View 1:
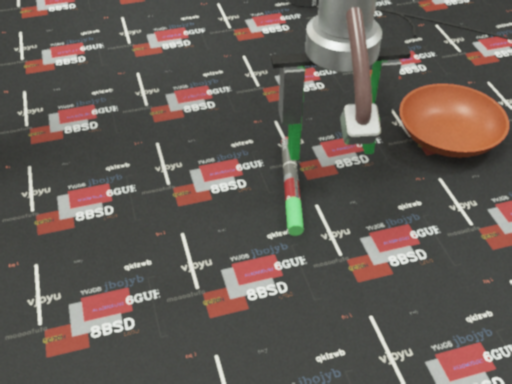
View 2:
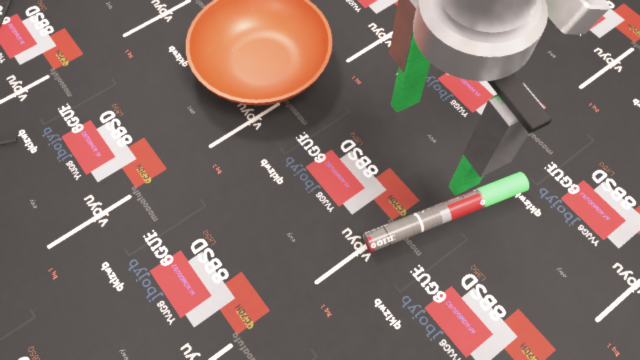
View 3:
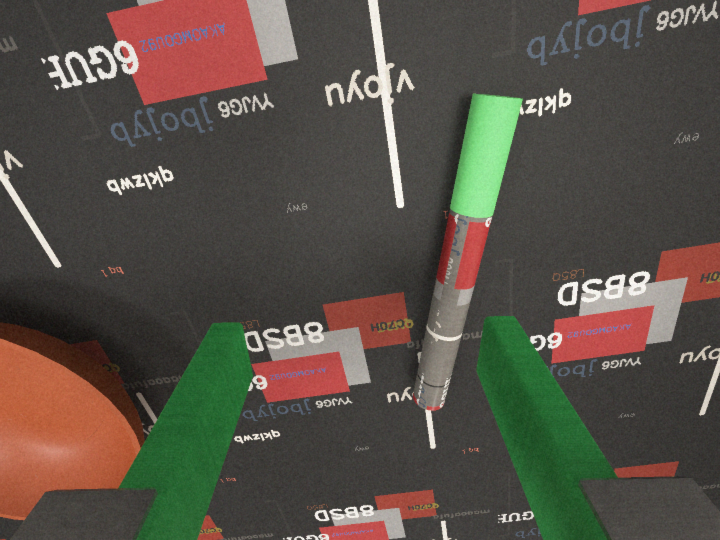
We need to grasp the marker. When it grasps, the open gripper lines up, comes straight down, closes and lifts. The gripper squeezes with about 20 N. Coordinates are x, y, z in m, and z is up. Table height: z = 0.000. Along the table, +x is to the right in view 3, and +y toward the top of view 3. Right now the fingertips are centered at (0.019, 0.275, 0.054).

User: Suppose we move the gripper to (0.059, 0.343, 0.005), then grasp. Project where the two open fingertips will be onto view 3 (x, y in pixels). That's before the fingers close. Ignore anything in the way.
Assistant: (373, 95) and (582, 90)

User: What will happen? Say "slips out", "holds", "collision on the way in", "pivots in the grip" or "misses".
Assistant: holds
